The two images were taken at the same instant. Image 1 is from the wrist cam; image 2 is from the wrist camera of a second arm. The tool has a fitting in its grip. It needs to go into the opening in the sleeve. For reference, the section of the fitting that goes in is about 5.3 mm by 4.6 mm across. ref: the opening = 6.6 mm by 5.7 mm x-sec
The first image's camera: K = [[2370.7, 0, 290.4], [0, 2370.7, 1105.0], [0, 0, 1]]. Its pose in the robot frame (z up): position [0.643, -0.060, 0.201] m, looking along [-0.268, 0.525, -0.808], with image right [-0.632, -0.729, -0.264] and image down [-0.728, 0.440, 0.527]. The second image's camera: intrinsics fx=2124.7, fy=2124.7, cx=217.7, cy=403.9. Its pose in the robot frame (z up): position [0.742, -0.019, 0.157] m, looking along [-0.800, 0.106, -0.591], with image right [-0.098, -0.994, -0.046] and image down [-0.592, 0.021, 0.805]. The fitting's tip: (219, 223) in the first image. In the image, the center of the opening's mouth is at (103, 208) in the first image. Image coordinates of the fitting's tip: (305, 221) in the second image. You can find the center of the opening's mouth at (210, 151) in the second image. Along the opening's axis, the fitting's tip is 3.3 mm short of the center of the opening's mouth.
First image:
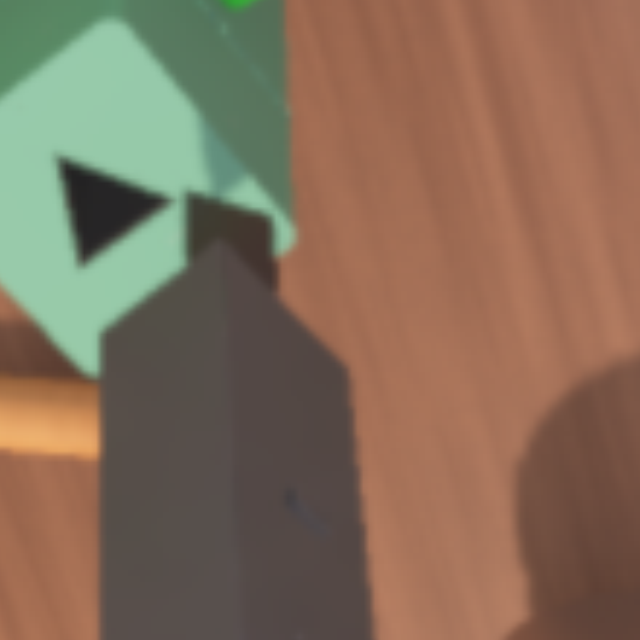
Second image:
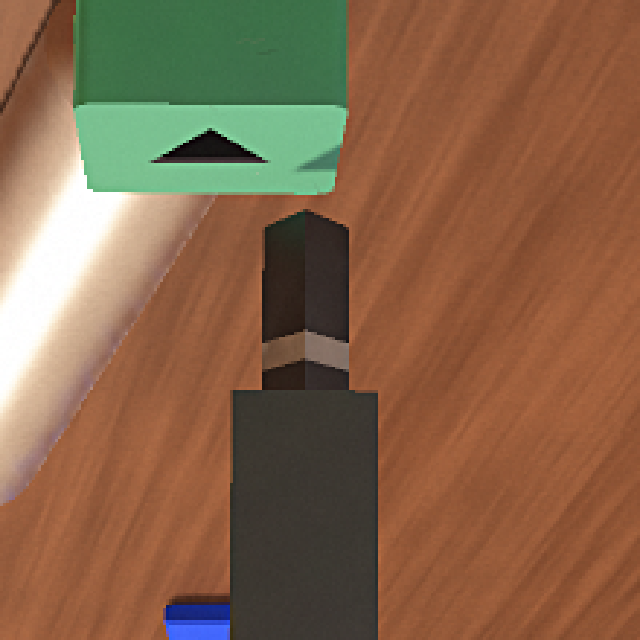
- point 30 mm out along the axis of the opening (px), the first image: (86, 549)
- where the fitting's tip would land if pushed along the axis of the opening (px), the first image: (219, 190)
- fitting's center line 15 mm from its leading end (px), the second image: (304, 466)
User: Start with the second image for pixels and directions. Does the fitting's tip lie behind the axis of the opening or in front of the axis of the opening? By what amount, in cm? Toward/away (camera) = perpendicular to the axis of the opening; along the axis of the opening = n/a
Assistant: 0.3 cm behind
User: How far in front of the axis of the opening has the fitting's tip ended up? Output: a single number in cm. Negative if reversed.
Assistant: -0.3
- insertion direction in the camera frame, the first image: [-0.02, -0.78, 0.62]
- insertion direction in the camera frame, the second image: [0.00, -0.98, 0.20]
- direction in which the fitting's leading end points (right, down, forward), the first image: [-0.05, -0.81, 0.58]
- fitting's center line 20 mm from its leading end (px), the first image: (231, 460)
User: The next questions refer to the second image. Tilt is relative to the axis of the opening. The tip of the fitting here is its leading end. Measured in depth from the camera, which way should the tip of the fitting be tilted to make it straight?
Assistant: Away from the camera
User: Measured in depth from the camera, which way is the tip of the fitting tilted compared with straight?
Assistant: Toward the camera
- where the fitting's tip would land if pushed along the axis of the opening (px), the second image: (305, 168)
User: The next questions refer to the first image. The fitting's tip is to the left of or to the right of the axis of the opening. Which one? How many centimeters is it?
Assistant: 0.6 cm right
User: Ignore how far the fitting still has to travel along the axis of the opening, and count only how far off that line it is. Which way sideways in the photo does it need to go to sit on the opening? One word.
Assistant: left
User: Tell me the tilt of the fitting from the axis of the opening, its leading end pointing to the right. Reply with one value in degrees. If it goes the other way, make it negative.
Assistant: -2
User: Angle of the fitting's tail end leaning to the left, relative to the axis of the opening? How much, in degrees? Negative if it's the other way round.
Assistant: -2
